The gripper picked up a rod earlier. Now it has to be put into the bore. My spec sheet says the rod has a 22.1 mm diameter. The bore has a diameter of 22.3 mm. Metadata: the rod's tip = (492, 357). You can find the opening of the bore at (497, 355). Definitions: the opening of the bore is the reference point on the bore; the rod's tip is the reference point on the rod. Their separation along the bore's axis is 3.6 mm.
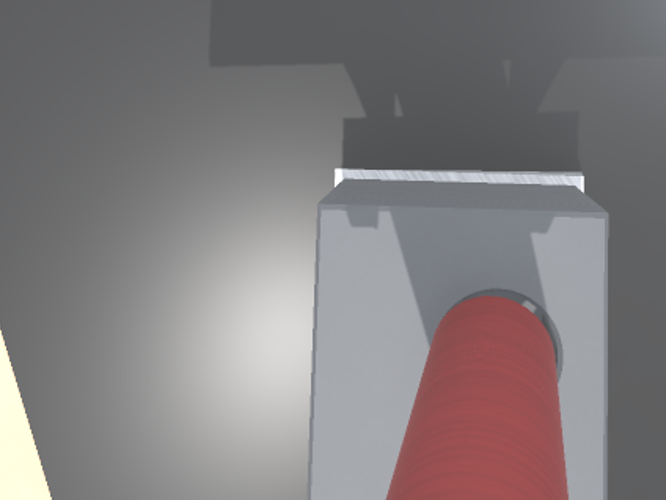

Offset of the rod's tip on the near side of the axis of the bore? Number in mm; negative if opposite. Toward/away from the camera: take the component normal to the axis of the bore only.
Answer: 1.2

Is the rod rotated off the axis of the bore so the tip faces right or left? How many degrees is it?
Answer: right, 7°

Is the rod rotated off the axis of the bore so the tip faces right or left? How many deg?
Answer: right, 7°

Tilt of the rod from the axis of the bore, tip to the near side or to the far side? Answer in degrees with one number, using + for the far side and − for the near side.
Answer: -3

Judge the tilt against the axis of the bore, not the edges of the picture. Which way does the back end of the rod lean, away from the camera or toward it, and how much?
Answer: Away from the camera, 3 degrees.

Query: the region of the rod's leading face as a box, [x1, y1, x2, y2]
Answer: [431, 295, 554, 420]

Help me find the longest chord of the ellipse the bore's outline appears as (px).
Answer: 126 px

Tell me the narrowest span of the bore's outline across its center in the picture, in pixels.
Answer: 121 px

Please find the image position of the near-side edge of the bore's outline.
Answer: (486, 294)

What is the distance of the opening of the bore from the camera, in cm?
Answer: 14.1 cm

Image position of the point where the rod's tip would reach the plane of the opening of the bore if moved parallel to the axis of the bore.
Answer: (491, 350)
